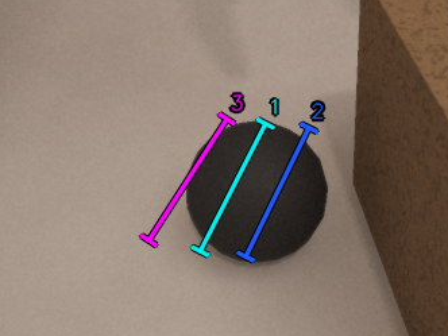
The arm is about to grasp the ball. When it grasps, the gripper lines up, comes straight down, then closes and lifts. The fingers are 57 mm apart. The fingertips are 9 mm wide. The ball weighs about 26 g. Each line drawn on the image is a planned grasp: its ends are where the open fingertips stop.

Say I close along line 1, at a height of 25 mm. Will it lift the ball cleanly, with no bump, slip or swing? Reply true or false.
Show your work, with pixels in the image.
Open fingertips: (200, 251) and (265, 123)
Way in: clear.
The fingers overlap it by 18 mm from their tips.
Width at the pads: 41 mm
Once gripped, the pads press on it about 15° from head-on.
Weight: about 26 g
Center of mass: (257, 192), 7 mm horizontally from the middle of where it's gripped
The pads can hold that.
Answer: true
